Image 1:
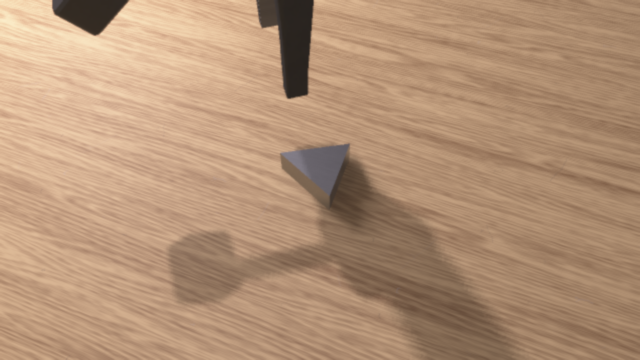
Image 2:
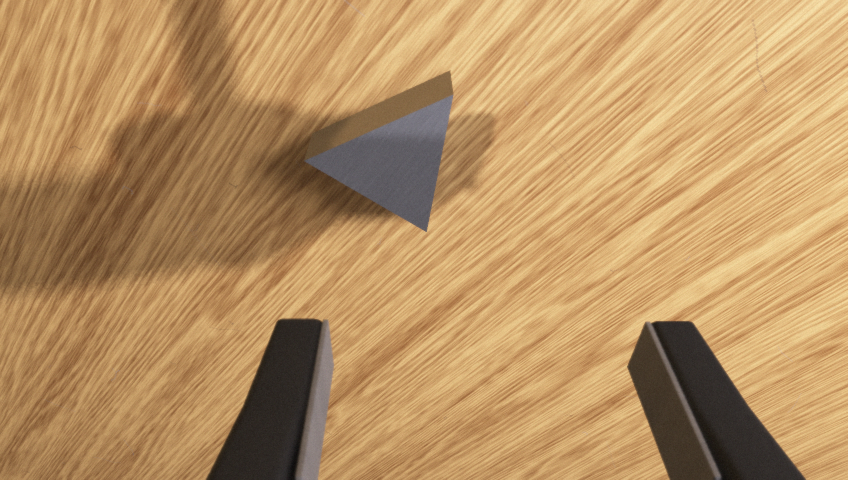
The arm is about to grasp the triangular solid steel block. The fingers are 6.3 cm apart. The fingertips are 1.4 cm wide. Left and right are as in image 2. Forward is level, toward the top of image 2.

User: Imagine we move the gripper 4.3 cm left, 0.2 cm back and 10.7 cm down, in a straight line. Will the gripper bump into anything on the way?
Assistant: Yes.

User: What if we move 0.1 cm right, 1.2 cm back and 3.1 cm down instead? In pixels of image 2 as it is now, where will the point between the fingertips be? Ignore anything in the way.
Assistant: (473, 283)

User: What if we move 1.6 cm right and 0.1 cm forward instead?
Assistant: (564, 339)
